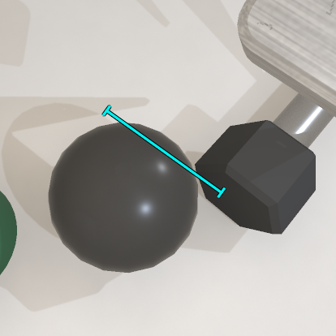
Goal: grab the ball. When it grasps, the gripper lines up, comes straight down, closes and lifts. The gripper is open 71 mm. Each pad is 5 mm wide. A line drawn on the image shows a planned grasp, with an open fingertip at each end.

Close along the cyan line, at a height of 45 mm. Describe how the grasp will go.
It slips out as the fingers close.
